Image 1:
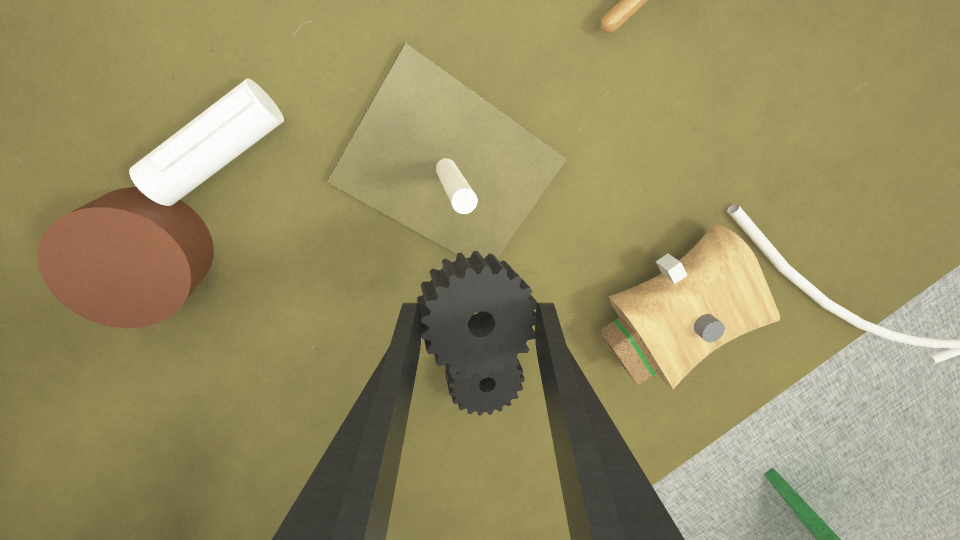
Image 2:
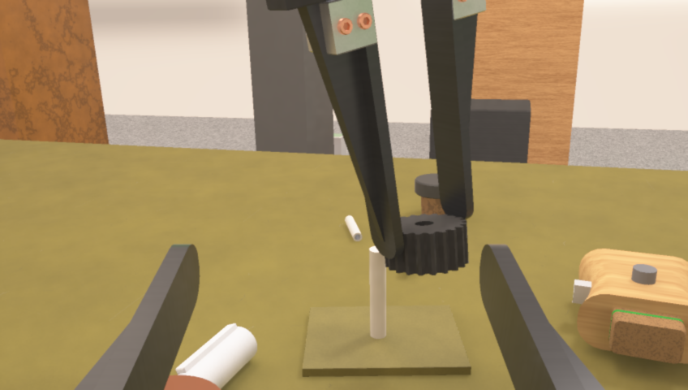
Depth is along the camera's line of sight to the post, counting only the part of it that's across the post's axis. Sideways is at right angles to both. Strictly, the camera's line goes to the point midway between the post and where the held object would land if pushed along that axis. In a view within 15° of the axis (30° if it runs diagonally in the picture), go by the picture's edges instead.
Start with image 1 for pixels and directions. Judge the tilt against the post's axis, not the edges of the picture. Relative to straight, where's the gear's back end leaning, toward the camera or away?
It's leaning toward the camera.

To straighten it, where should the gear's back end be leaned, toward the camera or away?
It should be leaned away from the camera.

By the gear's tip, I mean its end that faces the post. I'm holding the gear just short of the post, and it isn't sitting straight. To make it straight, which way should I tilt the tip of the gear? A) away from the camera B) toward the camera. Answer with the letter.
B

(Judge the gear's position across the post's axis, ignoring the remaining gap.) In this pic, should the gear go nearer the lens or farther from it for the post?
Nearer

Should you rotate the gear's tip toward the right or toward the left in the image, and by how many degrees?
Toward the right, 3.1°
